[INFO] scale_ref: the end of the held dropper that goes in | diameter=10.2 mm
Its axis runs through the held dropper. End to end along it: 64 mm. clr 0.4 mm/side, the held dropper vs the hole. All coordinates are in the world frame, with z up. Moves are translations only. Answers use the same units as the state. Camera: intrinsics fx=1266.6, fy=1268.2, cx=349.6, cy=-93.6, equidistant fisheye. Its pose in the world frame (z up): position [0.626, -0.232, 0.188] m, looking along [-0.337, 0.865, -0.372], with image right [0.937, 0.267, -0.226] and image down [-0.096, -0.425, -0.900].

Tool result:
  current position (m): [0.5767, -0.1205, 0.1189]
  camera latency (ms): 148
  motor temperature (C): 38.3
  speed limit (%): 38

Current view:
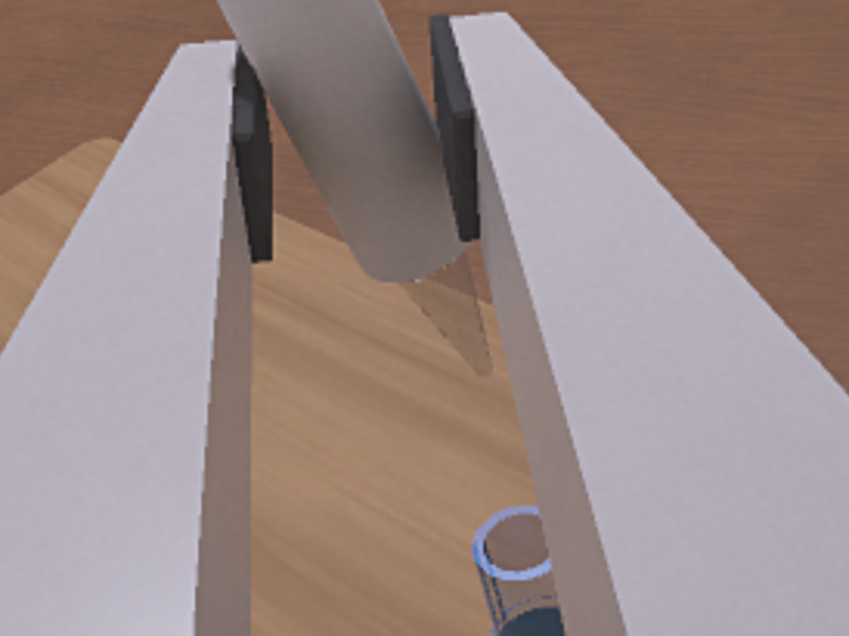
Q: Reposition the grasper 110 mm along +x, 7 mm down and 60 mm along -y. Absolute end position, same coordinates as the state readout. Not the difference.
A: [0.6867, -0.1805, 0.1119]
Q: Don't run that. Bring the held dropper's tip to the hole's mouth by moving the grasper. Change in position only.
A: [-0.0009, 0.0002, -0.0364]
